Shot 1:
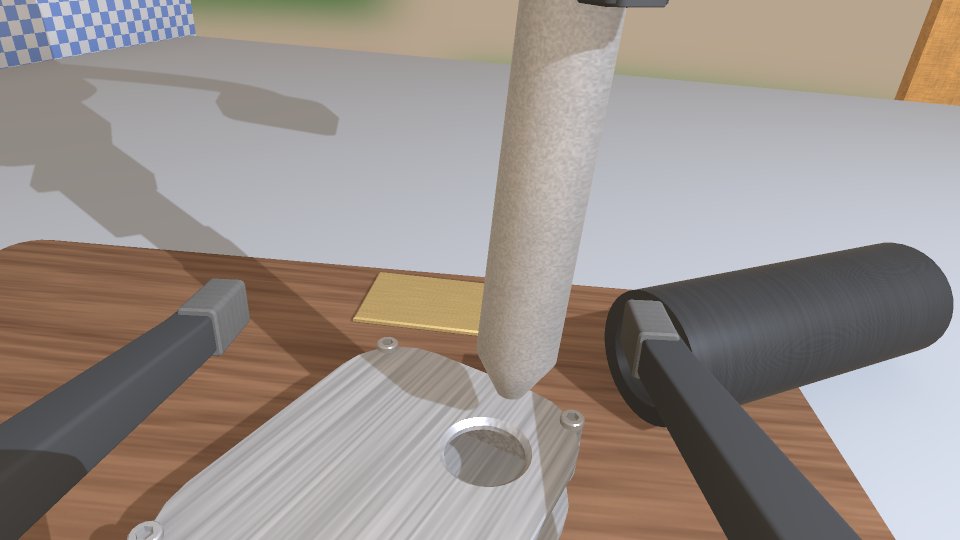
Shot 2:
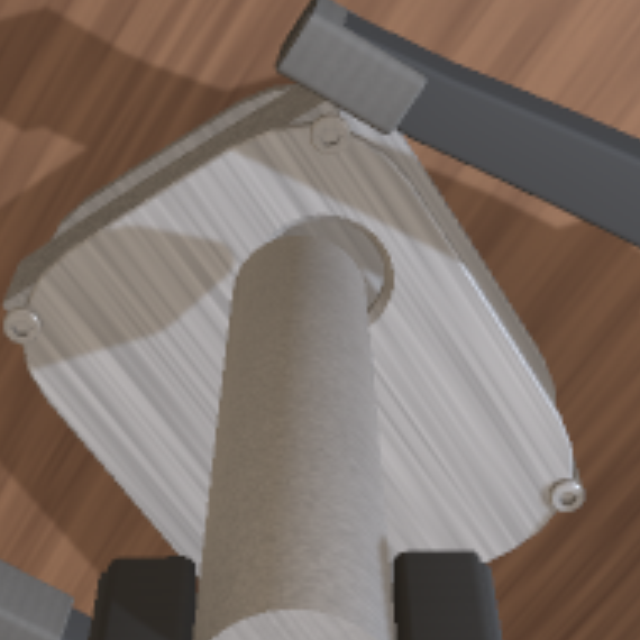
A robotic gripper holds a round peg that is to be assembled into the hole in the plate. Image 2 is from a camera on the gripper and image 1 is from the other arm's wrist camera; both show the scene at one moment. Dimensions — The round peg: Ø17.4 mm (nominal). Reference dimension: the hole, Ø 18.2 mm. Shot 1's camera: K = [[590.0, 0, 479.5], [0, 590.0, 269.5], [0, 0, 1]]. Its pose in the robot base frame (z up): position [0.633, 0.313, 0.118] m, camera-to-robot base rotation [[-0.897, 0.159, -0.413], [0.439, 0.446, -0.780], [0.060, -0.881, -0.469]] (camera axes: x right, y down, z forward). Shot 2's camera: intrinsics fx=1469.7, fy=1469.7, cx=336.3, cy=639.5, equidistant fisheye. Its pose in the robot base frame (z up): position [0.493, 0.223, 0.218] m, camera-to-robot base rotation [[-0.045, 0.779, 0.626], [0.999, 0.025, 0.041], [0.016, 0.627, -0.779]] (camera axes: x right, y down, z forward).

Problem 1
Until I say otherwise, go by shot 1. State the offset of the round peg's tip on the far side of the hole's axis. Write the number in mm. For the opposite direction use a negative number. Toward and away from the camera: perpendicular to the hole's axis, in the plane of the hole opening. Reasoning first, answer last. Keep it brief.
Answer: Shot 1: tip at (510, 390), hole at (485, 449)
Shot 2: tip at (299, 268), hole at (322, 280)
Let g be the gap along the axis, d the offset away from shot 1's camera, and s the offset to the right in shot 1
s ≈ 4.3 mm
In shot 1 it looks 13.1 mm out along the axis: 0.71 g + 0.7 d - 0.02 s = 13.1
In shot 2 it looks -1.7 mm out along the axis: 0.42 g - 0.52 d - 0.75 s = -1.7
Solving: g = 11.9 mm, d = 6.7 mm
Answer: +6.7
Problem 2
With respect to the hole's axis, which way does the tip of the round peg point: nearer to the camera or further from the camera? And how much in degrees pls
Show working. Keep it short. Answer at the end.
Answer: Tip at (510, 390)
50 mm back along its center line: (545, 174)
If it were straight, that would be at (533, 175)
The difference has a component of 2.4 px further from the camera
At about 1.75 px/mm, that's 2.4 / 1.75 = 1.4 mm
Its rear end leans asin(1.4 / 50) = 2° that way, so its tip points nearer to the camera
Answer: 2 deg nearer
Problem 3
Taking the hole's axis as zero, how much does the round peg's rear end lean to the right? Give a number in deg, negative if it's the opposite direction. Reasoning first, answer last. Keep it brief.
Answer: Tip at (510, 390)
50 mm back along its center line: (545, 174)
If it were straight, that would be at (533, 175)
The difference has a component of 11.4 px to the right
At about 5.46 px/mm, that's 11.4 / 5.46 = 2.1 mm
Its rear end leans asin(2.1 / 50) = 2° that way, so its tip points to the left
Answer: +2
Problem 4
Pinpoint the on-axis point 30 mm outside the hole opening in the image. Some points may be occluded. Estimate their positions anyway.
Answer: (495, 337)
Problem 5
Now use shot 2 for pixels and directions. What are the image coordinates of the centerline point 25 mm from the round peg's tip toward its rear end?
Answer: (298, 342)
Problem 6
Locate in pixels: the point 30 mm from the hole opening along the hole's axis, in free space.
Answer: (324, 377)
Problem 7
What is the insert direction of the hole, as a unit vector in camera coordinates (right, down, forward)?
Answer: [-0.02, -0.63, 0.78]
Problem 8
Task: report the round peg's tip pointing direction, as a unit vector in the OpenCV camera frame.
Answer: [-0.02, -0.59, 0.81]
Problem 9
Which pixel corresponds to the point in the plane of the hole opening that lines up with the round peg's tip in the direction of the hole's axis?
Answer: (300, 234)
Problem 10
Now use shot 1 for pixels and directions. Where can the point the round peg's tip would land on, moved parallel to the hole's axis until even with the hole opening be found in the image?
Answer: (506, 430)
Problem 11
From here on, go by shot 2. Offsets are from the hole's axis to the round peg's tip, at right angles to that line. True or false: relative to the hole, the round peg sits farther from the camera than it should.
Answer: False
